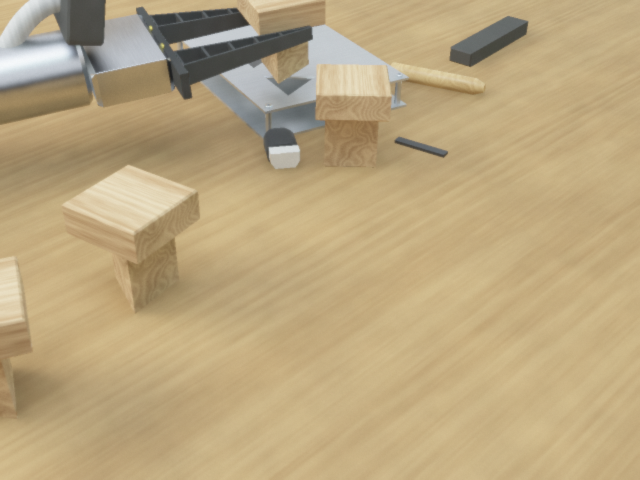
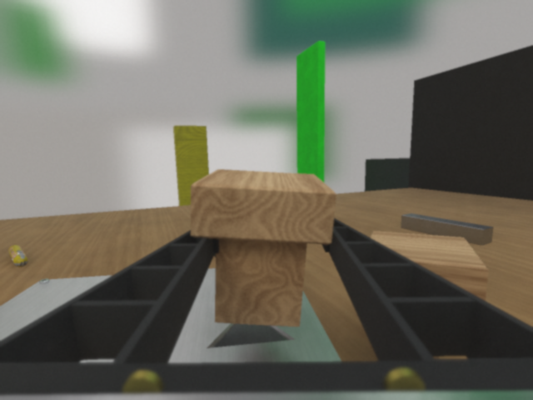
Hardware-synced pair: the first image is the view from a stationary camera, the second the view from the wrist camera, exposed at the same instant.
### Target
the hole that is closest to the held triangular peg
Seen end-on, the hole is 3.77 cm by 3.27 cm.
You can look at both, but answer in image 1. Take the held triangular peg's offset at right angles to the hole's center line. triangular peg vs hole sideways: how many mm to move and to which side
4.6 mm, right
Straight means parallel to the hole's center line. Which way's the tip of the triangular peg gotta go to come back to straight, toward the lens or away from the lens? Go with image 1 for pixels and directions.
Toward
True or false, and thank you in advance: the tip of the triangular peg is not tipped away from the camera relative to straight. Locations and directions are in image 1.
False
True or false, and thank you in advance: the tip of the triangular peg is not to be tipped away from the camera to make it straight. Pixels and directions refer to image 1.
True
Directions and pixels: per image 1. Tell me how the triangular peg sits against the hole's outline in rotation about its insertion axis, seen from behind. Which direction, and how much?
Clockwise, 7.5 degrees
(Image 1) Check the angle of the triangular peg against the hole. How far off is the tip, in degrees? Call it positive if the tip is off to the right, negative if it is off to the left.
+1.6°
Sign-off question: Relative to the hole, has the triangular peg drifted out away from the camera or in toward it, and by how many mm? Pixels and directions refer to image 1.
In toward the camera, 6.8 mm
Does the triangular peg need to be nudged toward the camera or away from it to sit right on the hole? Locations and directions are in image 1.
Away from it
